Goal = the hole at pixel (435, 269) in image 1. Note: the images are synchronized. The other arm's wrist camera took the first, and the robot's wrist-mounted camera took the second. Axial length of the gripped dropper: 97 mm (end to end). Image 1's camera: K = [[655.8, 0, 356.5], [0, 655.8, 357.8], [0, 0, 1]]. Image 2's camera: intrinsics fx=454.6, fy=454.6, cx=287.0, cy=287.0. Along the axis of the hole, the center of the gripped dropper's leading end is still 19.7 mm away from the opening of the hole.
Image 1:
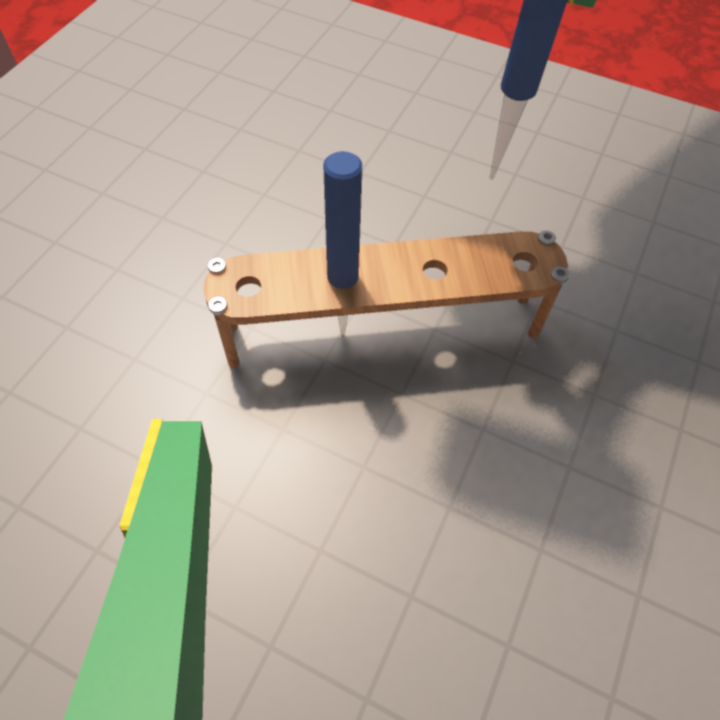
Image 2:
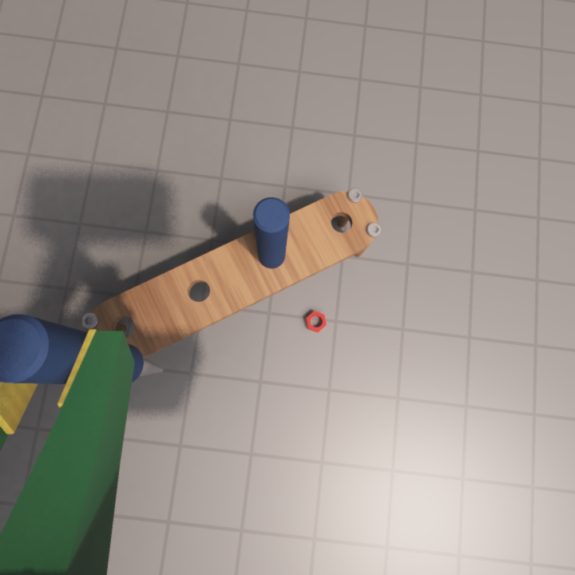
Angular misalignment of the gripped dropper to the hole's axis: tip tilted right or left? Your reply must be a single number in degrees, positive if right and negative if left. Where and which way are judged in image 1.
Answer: -2
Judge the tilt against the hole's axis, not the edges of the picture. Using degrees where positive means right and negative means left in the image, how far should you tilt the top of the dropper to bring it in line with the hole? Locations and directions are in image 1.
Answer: -2°
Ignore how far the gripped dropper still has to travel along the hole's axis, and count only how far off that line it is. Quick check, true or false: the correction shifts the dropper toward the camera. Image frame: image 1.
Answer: True
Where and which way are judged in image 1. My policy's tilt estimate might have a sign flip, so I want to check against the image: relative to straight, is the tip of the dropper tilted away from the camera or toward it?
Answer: The tip is tilted away from the camera.
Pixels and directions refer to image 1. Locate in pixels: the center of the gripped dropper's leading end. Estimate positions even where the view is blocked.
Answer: (491, 178)
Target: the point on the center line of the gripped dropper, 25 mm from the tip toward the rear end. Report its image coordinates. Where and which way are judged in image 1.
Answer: (507, 127)
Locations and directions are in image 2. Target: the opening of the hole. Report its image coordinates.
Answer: (198, 290)
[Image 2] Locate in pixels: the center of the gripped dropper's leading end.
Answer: (161, 369)
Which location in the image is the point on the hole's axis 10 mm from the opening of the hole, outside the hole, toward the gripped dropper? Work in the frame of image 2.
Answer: (195, 286)
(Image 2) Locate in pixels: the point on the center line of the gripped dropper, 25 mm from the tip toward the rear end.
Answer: (140, 366)
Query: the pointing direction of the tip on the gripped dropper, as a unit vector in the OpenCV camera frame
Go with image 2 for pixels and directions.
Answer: [0.00, 0.22, 0.98]
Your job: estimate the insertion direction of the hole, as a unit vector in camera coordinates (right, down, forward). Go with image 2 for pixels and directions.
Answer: [-0.03, 0.17, 0.98]
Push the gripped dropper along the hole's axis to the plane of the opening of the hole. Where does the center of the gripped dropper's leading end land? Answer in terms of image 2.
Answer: (172, 369)
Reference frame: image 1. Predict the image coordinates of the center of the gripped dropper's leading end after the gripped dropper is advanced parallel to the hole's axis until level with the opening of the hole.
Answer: (482, 214)
